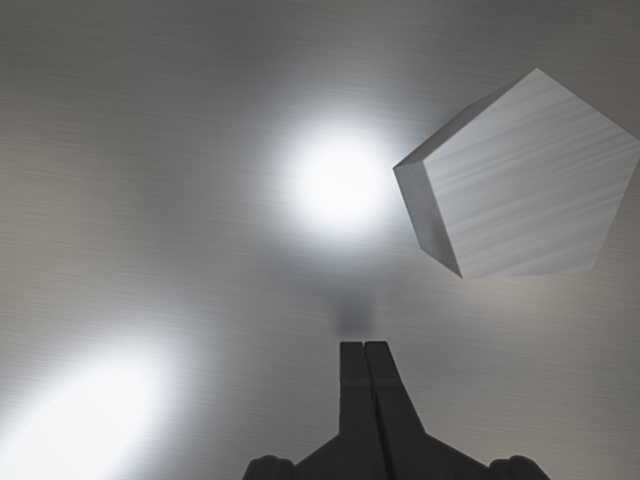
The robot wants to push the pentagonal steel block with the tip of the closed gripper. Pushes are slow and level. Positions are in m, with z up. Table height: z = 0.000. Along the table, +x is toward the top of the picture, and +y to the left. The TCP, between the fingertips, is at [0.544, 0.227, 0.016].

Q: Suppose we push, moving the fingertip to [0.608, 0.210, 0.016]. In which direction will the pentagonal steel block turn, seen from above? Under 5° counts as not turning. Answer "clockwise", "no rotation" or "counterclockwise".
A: clockwise

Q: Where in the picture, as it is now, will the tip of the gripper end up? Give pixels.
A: [432, 152]

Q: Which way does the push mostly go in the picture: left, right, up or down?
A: up

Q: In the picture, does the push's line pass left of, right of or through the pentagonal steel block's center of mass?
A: Left of it
